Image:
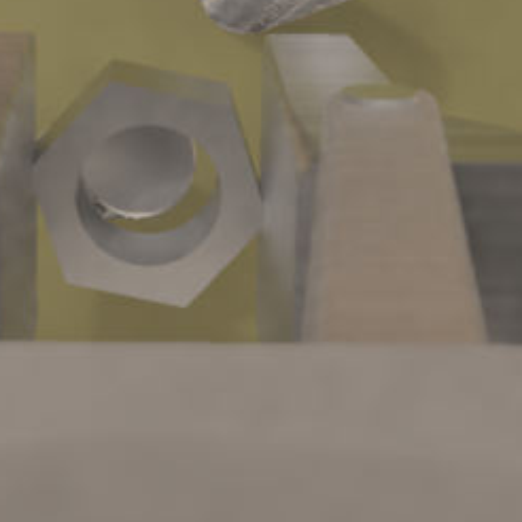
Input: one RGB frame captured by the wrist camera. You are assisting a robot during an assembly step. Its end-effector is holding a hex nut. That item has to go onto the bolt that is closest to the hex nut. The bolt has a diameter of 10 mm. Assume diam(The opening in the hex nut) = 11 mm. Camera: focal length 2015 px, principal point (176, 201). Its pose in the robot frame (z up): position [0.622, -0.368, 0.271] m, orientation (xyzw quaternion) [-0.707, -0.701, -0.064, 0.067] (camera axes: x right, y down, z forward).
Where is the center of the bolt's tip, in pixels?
(138, 157)

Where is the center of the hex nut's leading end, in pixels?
(148, 167)

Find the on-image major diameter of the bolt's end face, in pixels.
118

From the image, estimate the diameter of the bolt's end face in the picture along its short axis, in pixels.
116

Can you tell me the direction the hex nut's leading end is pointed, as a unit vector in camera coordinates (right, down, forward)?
[-0.01, -0.27, 0.96]

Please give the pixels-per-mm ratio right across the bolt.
12.2

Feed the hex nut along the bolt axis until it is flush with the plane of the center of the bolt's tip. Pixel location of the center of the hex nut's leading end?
(140, 168)

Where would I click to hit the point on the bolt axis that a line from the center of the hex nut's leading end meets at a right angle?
(147, 156)

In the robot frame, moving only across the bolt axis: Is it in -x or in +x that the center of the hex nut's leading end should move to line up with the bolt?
-x

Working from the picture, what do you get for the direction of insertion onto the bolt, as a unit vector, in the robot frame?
[0.00, 0.00, -1.00]

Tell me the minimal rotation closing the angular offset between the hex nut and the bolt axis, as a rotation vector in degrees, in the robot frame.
[-10, -16, 0]

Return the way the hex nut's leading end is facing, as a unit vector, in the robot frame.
[-0.28, 0.17, -0.95]

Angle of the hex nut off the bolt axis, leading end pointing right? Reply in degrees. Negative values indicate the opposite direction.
10

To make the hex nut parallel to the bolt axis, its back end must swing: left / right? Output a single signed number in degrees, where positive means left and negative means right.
-10

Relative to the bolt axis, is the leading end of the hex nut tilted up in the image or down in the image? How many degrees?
16° up

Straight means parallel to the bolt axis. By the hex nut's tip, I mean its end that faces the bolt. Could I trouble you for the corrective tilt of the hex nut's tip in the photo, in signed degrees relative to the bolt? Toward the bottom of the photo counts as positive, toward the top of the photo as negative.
+16°

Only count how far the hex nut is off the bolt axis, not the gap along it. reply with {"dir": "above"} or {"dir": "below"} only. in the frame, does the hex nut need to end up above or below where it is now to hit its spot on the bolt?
{"dir": "above"}

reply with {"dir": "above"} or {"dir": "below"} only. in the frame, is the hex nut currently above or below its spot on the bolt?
{"dir": "below"}
